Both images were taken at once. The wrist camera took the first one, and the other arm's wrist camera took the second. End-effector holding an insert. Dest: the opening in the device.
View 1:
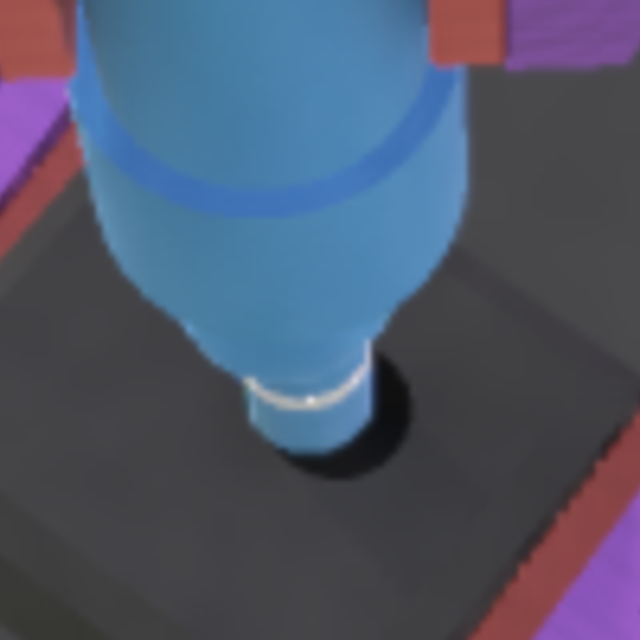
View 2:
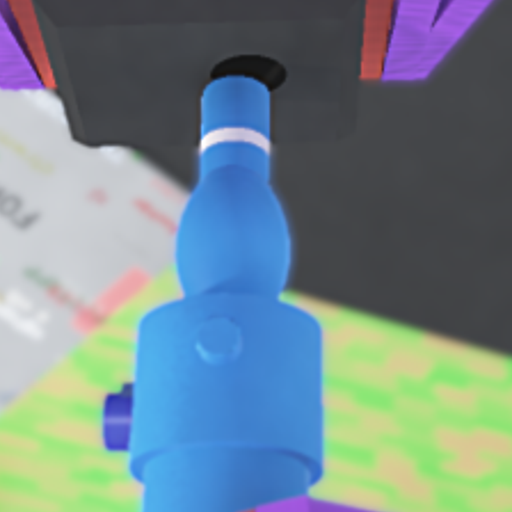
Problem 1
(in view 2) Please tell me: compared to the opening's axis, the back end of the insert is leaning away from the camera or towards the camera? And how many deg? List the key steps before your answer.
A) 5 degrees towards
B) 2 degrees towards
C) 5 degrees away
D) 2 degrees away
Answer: Tip at [236, 94]
30 mm back along its center line: [226, 477]
If it were straight, that would be at [241, 482]
The difference has a component of 3.9 px towards the camera
At about 4.14 px/mm, that's 3.9 / 4.14 = 0.9 mm
Its back end leans asin(0.9 / 30) = 2° that way, so its tip points away from the camera
So: B

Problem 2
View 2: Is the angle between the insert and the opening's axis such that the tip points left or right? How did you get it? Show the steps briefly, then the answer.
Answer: Tip at [236, 94]
30 mm back along its center line: [226, 477]
If it were straight, that would be at [241, 482]
The difference has a component of 15.3 px left
At about 15.19 px/mm, that's 15.3 / 15.19 = 1.0 mm
Its back end leans asin(1.0 / 30) = 2° that way, so its tip points right
So: right
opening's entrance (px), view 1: [338, 410]
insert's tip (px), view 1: [310, 394]
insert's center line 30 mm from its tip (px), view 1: [261, 32]
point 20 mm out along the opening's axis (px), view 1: [315, 214]
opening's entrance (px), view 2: [248, 75]
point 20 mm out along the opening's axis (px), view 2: [253, 318]
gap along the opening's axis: 1.3 mm
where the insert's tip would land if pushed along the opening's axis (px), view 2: [236, 79]
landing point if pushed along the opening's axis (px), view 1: [311, 405]
